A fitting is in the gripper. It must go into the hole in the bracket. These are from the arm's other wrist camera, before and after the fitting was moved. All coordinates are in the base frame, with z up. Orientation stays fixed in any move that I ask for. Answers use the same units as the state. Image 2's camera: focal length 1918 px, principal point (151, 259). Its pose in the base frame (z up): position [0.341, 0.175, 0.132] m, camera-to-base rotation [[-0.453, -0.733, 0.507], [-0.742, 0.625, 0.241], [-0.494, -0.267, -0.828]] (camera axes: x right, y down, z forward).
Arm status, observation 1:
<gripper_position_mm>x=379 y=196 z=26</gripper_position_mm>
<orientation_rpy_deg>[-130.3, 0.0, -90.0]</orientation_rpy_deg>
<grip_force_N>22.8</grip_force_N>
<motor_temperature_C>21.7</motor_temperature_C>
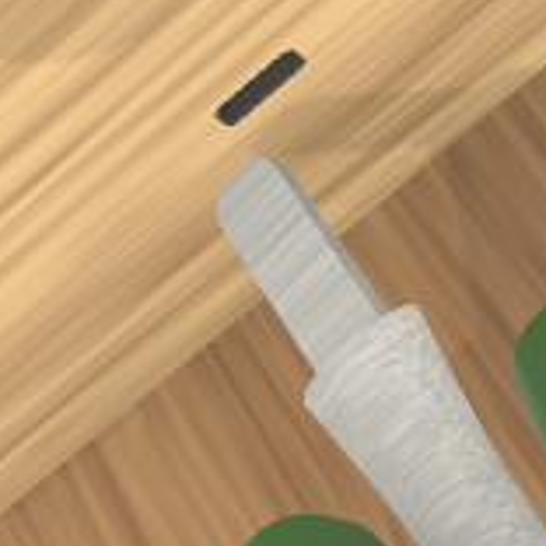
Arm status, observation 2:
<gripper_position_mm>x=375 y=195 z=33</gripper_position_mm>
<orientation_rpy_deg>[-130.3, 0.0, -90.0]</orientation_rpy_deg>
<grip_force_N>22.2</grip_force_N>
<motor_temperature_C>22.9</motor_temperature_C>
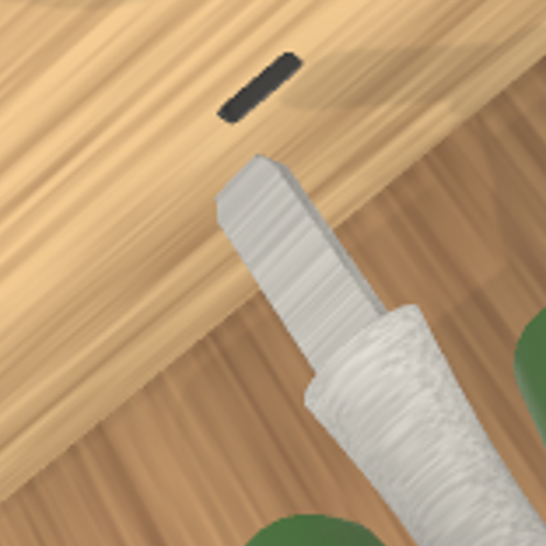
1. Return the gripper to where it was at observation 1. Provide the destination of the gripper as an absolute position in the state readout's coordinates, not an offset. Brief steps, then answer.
Now at x=375 y=195 z=33
Move by x=4 y=1 z=-7
x: 375 + 4 = 379
y: 195 + 1 = 196
z: 33 - 7 = 26
Final answer: x=379 y=196 z=26

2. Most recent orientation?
[-130.3, 0.0, -90.0]
